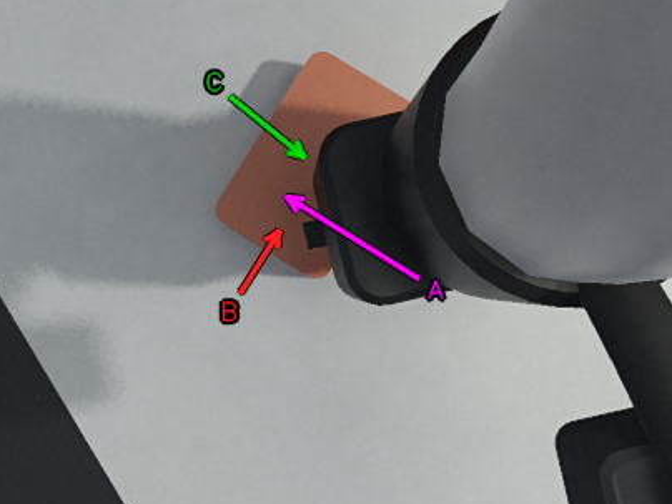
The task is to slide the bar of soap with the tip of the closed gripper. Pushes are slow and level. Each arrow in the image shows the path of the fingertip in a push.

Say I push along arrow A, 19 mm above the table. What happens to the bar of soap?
It slides, and turns clockwise by about 40° (seen from above).
